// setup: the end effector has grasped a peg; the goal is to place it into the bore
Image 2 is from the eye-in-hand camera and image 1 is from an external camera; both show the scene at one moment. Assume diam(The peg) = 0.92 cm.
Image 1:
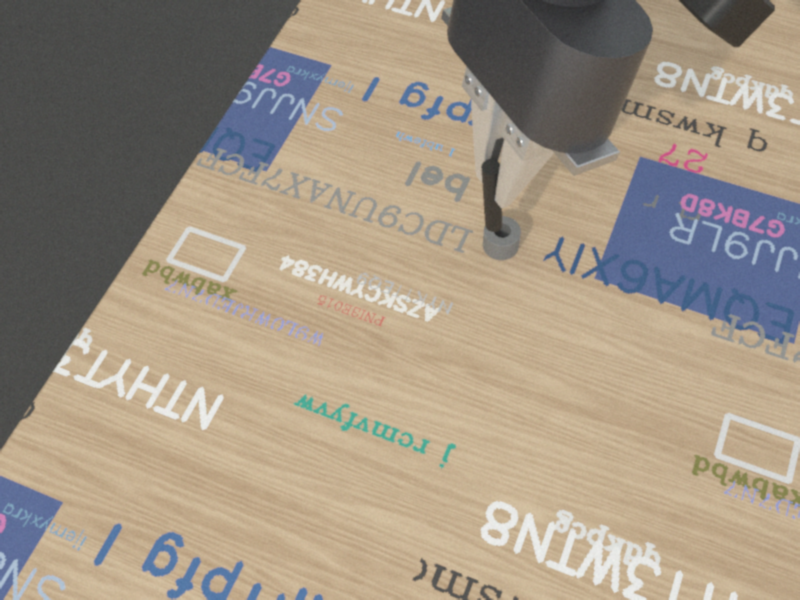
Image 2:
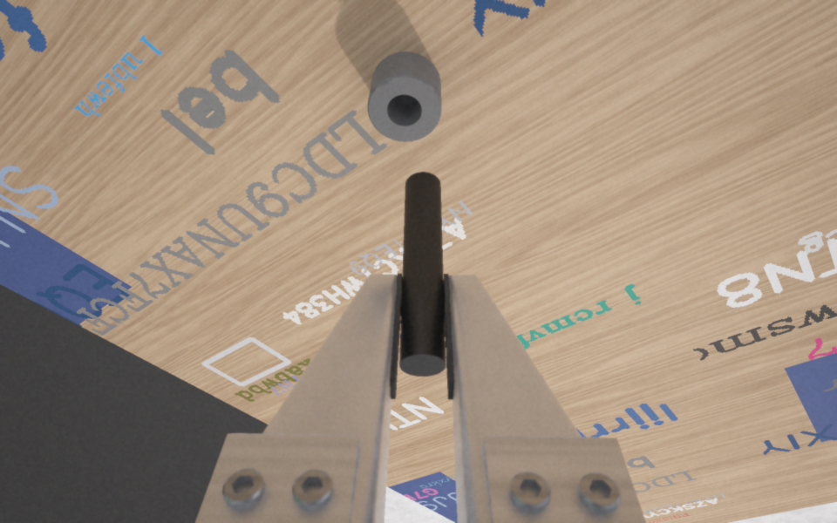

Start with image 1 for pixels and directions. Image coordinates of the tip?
[493, 224]
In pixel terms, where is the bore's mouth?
[502, 230]
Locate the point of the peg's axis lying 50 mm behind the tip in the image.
[491, 168]
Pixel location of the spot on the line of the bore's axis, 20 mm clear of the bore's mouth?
[504, 208]
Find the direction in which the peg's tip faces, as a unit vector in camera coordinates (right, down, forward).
[0.10, 0.45, 0.89]
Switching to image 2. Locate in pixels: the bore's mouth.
[404, 110]
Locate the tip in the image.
[423, 185]
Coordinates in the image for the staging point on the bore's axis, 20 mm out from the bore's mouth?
[401, 152]
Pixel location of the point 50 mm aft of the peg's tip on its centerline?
[422, 359]
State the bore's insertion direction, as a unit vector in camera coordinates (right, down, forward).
[0.02, -0.71, 0.70]
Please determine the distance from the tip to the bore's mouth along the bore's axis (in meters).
0.0196 m
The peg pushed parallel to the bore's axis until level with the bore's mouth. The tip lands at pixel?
[423, 142]
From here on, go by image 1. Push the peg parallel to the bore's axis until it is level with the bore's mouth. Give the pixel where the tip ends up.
[491, 245]
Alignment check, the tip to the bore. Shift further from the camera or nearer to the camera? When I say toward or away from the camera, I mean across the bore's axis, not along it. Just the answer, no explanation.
further
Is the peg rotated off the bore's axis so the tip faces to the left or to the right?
right
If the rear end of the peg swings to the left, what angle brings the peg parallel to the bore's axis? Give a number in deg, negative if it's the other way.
-4
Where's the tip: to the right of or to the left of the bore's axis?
left
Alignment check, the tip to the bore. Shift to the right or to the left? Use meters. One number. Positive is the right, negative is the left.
+0.0047
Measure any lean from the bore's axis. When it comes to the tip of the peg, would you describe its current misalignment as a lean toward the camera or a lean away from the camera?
Away
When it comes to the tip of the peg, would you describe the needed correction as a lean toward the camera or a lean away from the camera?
Toward
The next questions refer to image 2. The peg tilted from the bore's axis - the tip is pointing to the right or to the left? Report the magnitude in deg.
left, 1°
